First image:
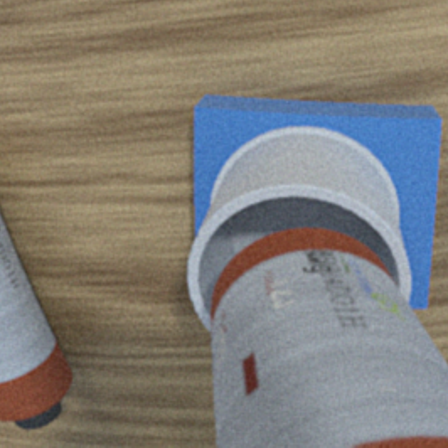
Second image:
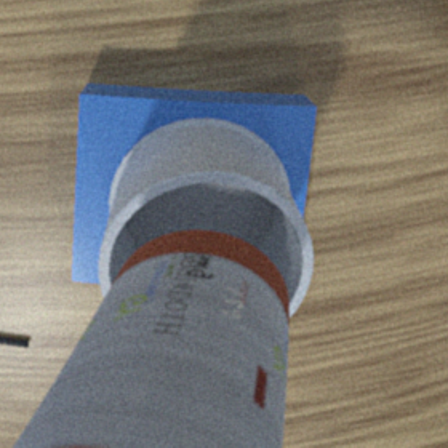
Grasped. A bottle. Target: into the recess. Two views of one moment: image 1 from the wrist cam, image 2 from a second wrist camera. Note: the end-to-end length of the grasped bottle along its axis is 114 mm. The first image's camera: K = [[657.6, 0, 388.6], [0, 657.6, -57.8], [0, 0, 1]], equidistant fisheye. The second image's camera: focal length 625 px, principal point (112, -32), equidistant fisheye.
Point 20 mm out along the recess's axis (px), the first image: (295, 324)
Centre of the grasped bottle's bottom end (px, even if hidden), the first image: (303, 306)
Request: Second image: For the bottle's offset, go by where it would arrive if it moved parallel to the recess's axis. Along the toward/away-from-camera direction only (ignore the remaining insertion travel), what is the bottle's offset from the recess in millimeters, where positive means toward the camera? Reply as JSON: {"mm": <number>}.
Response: {"mm": -2.1}
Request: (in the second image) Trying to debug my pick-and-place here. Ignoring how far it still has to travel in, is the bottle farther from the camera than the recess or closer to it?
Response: Farther
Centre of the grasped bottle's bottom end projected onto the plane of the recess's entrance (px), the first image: (305, 280)
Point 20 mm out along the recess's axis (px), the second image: (209, 306)
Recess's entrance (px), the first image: (298, 287)
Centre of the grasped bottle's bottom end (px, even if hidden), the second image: (201, 303)
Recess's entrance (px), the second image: (206, 271)
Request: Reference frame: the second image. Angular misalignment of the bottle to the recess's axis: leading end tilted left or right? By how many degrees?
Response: Right, 10°
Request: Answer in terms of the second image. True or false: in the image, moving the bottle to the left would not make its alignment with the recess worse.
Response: False
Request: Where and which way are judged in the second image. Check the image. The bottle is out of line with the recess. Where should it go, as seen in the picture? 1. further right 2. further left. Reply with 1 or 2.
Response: 1
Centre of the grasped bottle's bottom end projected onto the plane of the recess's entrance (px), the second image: (199, 278)
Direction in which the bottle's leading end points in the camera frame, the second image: [0.27, -0.02, 0.96]
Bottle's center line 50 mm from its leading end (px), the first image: (341, 425)
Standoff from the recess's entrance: 14.4 mm
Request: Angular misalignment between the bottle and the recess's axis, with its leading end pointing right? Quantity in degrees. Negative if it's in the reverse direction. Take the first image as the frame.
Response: -10
